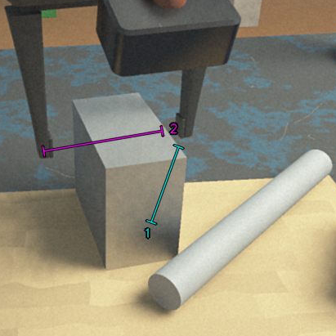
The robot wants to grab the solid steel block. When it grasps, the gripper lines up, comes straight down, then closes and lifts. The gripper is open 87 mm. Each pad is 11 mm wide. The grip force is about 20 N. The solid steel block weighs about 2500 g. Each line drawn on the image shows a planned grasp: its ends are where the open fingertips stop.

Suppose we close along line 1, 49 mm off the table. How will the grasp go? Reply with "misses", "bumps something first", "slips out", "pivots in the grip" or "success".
slips out
